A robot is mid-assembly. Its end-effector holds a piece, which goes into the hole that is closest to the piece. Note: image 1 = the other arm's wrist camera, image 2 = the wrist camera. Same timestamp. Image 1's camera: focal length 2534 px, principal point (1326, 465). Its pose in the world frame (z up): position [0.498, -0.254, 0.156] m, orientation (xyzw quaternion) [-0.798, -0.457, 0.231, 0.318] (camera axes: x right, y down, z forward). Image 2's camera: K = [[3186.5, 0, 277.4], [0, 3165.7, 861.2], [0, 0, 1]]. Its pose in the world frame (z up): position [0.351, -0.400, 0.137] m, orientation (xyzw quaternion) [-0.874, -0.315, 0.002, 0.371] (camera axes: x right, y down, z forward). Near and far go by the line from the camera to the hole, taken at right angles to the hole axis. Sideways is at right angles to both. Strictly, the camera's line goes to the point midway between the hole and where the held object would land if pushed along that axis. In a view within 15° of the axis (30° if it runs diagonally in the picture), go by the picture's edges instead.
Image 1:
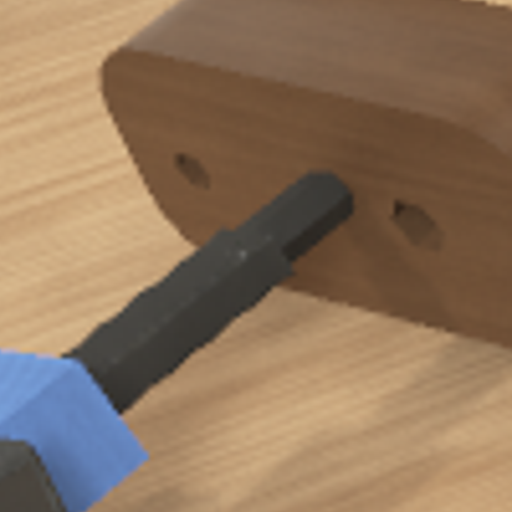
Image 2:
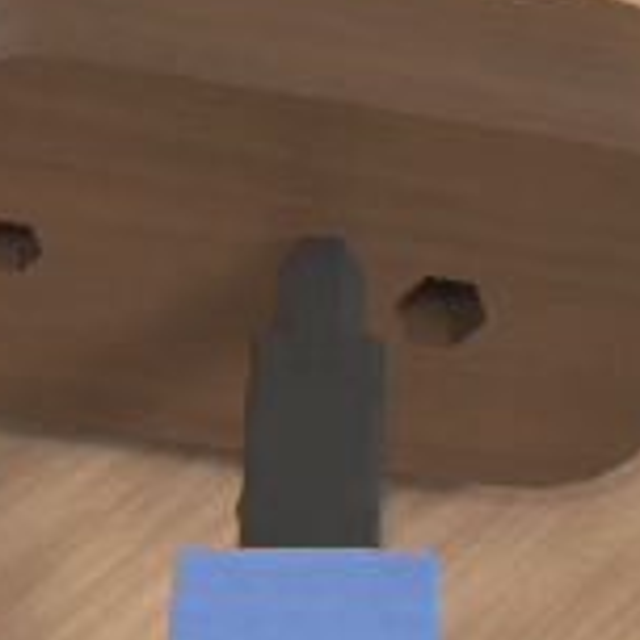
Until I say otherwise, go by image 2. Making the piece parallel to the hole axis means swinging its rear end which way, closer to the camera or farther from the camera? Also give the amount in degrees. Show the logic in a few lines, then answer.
If it were straight, the piece would be seen about 38° from end-on
It's seen about 37° from end-on
Its rear end leans 38 - 37 = 1° closer to the camera, so its leading end points farther from the camera
=> farther, 1°

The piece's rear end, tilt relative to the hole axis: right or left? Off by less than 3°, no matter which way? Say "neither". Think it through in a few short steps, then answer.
Leading end at (320, 264)
30 mm back along its center line: (305, 603)
If it were straight, that would be at (355, 608)
The difference has a component of 48.8 px left
At about 18.45 px/mm, that's 48.8 / 18.45 = 2.6 mm
Its rear end leans asin(2.6 / 30) = 5° that way, so its leading end points right
=> left

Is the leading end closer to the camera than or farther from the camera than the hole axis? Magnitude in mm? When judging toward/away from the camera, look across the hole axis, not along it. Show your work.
Image 2: leading end at (320, 264), hole at (439, 313)
Image 1: leading end at (335, 189), hole at (418, 227)
Let g be the gap along the axis, d the offset away from image 2's camera, and s the offset to the right in image 2
s ≈ -6.9 mm
In image 2 it looks -4.0 mm out along the axis: 0.64 g + 0.77 d + 0.02 s = -4.0
In image 1 it looks -7.4 mm across the axis (down is positive): 0.94 d + 0.35 s = -7.4
Solving: g = 0.3 mm, d = -5.3 mm
=> closer, 5.3 mm

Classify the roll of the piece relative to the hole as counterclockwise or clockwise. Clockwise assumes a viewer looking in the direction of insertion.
counterclockwise

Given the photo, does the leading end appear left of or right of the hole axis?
left

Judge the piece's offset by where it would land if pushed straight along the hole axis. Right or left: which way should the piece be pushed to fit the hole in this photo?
It should be pushed to the right.

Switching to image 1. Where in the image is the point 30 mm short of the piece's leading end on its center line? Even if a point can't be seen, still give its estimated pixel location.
(79, 393)

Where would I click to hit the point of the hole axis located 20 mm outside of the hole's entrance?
(271, 365)

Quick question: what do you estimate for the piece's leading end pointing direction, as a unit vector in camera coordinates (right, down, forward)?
[0.48, -0.64, 0.60]

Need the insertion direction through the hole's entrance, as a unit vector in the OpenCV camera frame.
[0.40, -0.66, 0.64]

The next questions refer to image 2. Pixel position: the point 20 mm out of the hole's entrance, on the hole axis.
(470, 533)

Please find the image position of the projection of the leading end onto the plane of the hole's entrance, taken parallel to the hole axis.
(320, 260)

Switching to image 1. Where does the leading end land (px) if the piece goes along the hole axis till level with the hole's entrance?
(337, 187)
